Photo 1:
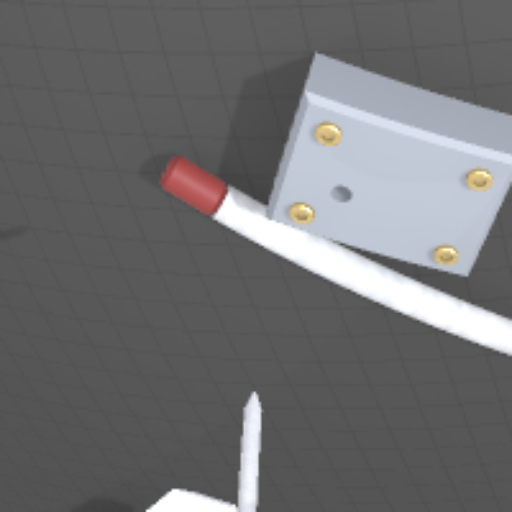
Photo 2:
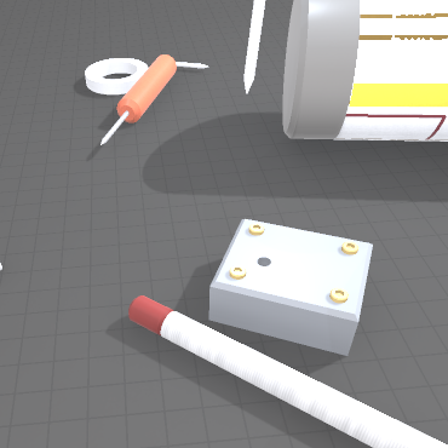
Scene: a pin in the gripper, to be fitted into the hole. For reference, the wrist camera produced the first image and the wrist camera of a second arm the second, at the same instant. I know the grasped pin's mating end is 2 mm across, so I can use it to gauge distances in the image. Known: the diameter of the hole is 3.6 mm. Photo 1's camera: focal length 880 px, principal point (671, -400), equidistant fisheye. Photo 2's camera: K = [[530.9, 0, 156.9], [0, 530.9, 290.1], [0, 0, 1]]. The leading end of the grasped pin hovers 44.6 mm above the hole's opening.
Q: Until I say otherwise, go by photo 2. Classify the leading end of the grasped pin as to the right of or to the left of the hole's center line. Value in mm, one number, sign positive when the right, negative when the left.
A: -7.4

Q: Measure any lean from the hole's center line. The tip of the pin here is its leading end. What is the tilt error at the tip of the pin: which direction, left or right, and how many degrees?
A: Left, 4°

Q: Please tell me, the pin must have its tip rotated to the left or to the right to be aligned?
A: To the right.
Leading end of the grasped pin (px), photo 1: (254, 392)
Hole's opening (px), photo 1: (341, 194)
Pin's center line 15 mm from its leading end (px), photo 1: (248, 484)
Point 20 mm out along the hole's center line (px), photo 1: (329, 274)
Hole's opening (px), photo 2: (264, 261)
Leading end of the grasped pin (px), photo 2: (246, 93)
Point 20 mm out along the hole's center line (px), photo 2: (272, 196)
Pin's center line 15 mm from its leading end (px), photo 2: (258, 12)
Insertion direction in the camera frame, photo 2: [0.05, 0.71, 0.70]
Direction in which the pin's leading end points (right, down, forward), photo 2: [-0.02, 0.71, 0.70]
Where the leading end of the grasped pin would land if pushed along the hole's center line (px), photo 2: (234, 261)
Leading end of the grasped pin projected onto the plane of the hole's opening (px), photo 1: (296, 189)
